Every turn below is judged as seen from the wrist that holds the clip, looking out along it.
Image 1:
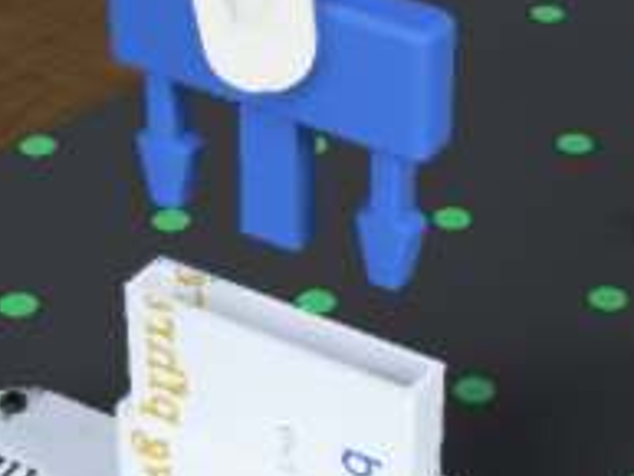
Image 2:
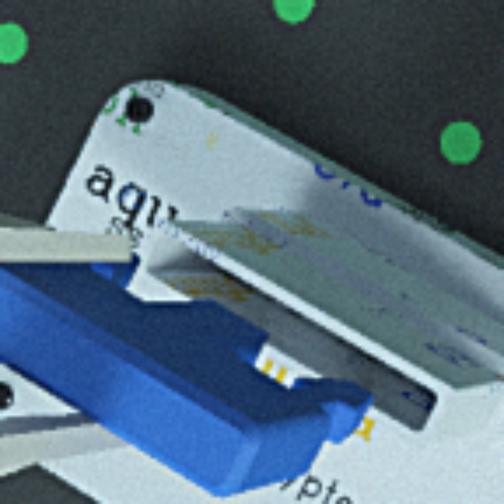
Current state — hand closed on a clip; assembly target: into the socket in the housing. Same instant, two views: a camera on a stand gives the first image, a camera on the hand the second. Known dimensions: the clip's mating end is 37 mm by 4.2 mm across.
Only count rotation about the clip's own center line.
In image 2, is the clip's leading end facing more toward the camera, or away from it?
Away
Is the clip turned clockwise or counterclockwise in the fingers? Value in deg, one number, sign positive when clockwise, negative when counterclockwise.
28
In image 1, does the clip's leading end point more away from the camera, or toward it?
Away
